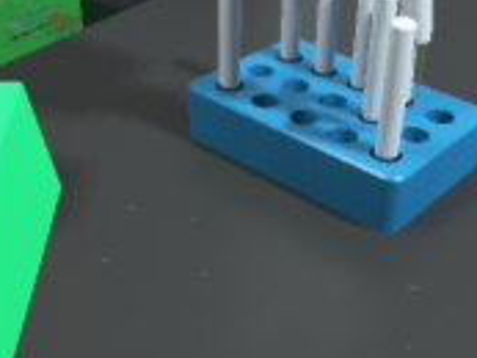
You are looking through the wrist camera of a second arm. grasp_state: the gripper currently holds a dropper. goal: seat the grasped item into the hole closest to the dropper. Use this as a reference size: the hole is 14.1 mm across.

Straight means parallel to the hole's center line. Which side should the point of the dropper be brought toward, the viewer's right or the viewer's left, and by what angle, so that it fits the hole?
The viewer's left, 7°

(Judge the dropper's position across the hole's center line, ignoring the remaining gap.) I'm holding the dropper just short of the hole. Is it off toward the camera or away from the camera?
It's off toward the camera.

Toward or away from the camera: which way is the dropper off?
Toward the camera
